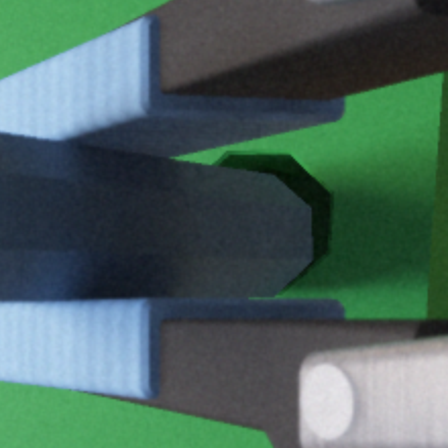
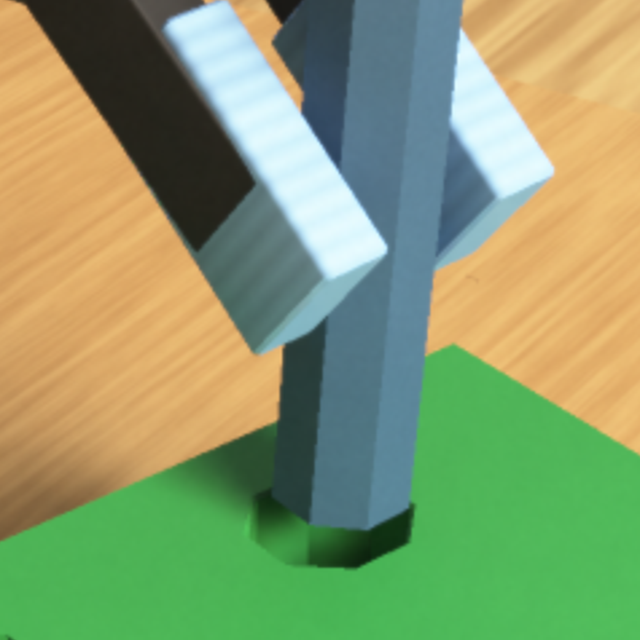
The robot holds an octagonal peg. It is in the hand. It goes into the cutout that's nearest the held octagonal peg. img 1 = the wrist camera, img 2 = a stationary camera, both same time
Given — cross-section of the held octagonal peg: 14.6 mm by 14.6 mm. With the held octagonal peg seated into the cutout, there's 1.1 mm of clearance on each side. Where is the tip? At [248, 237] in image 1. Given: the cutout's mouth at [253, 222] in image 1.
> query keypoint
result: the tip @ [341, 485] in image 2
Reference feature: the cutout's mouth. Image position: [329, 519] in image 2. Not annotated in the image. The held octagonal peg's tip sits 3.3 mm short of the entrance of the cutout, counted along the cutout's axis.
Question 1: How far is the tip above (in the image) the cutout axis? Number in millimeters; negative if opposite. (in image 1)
-1.9
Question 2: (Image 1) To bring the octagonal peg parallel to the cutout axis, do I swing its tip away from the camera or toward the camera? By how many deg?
6.1 degrees away
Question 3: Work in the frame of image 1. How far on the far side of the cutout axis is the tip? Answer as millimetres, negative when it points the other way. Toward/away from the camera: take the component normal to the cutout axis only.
-0.7
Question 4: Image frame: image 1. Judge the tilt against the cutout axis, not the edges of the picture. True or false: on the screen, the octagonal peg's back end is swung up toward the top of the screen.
False
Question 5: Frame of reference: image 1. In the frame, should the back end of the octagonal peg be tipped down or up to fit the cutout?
up
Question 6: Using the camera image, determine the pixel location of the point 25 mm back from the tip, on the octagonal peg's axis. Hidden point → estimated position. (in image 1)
[154, 231]
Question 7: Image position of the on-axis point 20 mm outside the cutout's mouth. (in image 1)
[202, 212]
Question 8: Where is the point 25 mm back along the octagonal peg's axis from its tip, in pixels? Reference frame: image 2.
[359, 293]
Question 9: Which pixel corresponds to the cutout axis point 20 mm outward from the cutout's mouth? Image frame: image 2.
[327, 360]
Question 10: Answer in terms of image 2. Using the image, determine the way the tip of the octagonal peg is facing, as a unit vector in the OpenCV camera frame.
[-0.07, 0.84, 0.55]
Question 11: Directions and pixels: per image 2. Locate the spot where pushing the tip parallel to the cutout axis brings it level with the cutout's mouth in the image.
[341, 510]
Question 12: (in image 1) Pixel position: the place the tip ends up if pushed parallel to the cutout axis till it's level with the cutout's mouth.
[256, 238]
